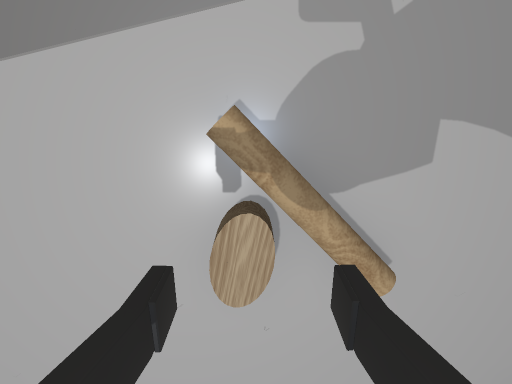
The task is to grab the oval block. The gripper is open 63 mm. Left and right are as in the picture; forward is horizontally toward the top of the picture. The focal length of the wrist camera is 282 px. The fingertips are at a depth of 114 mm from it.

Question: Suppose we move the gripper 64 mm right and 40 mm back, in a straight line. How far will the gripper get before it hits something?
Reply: All the way

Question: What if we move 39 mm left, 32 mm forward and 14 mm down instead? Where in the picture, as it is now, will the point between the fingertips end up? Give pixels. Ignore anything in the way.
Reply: [159, 199]

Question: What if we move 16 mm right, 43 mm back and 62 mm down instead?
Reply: [278, 284]
